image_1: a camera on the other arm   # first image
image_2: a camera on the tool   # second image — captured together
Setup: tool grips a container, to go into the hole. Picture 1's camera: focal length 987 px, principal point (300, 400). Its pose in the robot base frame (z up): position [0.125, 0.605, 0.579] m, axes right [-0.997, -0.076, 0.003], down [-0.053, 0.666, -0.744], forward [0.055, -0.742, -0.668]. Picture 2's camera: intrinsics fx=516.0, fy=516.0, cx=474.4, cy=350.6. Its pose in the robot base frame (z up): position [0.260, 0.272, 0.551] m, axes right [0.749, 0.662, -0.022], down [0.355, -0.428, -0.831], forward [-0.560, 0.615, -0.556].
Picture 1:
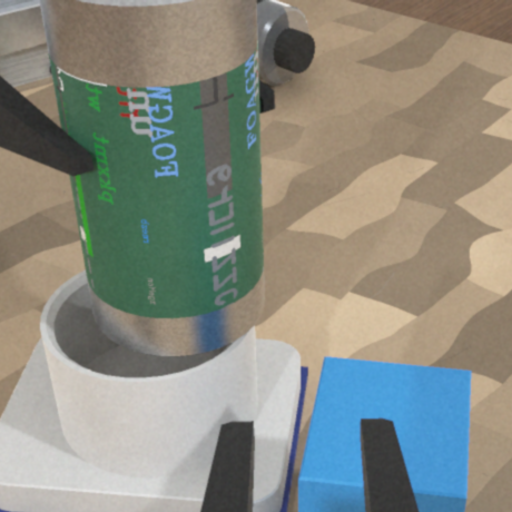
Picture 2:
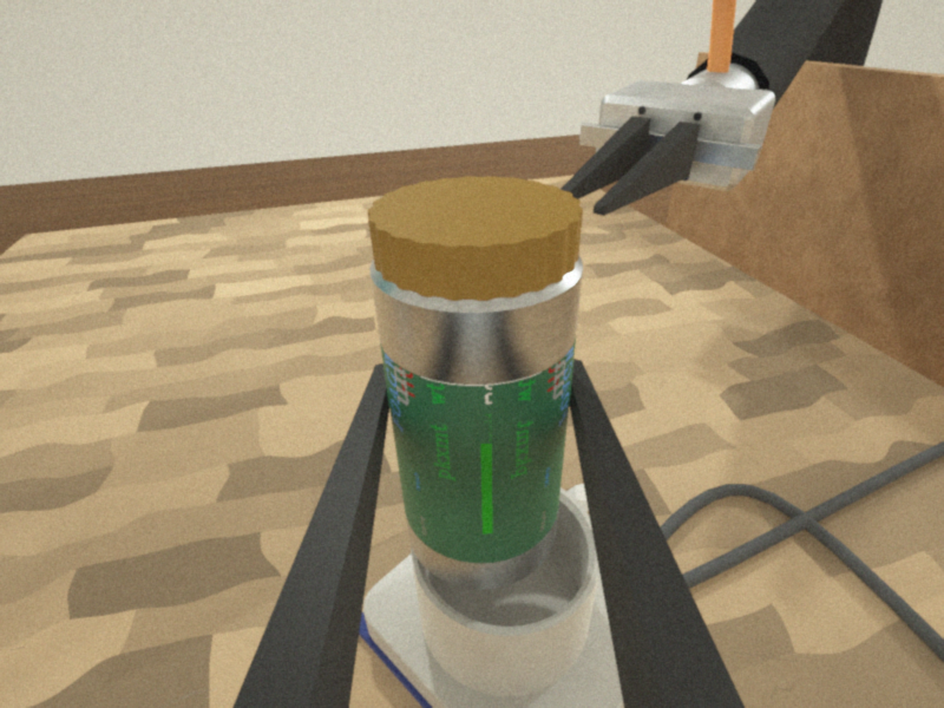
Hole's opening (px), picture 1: (148, 312)
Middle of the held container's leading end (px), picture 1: (179, 307)
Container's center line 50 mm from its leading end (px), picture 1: (165, 161)
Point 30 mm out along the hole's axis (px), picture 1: (137, 229)
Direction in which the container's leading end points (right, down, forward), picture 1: [0.00, 0.74, 0.67]
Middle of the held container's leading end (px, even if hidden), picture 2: (481, 523)
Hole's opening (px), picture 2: (505, 540)
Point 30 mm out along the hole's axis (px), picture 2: (506, 482)
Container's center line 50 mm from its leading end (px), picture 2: (479, 418)
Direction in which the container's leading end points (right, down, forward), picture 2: [0.02, 0.83, 0.56]
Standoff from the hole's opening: 1.9 mm
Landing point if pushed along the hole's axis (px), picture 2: (481, 527)
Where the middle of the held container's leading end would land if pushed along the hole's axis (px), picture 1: (180, 312)

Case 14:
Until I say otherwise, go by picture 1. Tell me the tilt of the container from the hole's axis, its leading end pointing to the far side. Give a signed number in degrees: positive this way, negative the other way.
0
